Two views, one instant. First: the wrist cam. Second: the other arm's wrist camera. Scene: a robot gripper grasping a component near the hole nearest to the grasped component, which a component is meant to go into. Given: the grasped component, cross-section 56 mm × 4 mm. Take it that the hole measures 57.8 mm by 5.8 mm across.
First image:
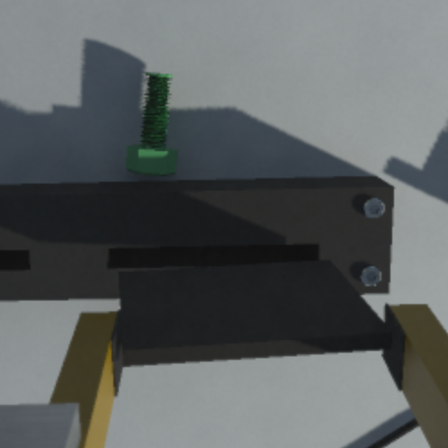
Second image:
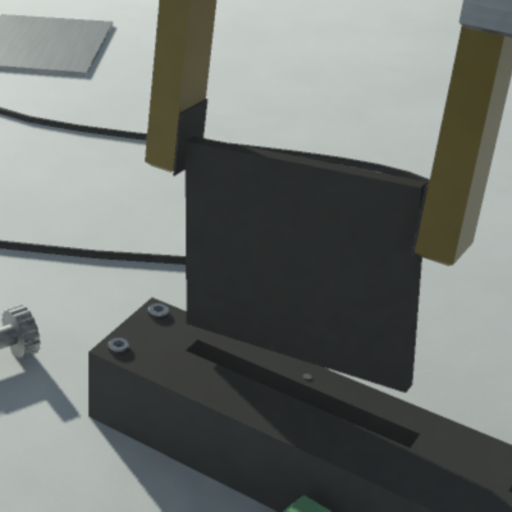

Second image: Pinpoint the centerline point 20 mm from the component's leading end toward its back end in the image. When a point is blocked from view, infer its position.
(295, 278)

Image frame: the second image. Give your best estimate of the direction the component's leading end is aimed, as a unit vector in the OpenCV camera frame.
[0.07, 0.93, 0.35]

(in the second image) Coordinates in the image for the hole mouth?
(296, 390)

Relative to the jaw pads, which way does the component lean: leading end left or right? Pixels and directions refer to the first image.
Left

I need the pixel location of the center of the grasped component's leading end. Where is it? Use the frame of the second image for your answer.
(292, 353)

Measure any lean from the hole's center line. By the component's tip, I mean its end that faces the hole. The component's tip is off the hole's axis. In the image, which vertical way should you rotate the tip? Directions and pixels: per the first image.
Down

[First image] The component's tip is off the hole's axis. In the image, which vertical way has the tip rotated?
Up

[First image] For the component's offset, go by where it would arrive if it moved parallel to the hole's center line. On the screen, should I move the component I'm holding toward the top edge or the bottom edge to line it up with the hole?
top

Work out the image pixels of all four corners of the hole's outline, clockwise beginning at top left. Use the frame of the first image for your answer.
(106, 248), (319, 243), (319, 264), (107, 268)

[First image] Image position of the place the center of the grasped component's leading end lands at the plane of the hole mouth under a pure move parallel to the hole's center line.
(223, 265)

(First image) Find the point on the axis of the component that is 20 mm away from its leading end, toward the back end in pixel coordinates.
(236, 299)

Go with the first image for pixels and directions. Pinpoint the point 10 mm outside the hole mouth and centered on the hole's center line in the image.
(213, 265)

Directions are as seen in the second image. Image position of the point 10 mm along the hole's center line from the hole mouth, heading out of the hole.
(299, 356)

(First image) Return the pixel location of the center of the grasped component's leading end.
(224, 272)

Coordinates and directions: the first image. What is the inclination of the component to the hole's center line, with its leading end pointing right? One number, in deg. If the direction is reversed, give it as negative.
-6

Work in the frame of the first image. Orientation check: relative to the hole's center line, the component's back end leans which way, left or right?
Right

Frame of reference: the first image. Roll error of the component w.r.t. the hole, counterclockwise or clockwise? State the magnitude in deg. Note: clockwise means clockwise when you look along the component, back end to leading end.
1 degree counterclockwise

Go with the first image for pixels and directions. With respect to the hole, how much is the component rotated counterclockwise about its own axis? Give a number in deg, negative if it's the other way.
1

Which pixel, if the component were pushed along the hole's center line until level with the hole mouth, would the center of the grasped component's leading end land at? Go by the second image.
(290, 379)

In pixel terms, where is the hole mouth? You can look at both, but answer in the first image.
(212, 256)

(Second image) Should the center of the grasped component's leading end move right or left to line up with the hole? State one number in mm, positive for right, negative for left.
2

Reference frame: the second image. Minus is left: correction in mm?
2 mm
